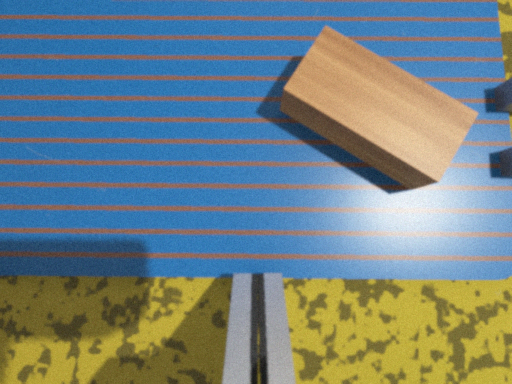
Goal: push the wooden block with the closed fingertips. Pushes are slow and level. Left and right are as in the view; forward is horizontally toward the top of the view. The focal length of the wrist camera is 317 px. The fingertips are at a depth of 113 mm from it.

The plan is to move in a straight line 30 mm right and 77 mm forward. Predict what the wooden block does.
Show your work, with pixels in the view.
The push goes from (257, 290) to (333, 85).
In the view, it goes mostly up.
The center of mass is at (370, 111). Projected to the push's height, it's at (367, 115).
The push's line passes left of the center of mass.
Pushing up, left of the center of mass, turns it clockwise.
Answer: It slides, and turns clockwise by about 40° (seen from above).
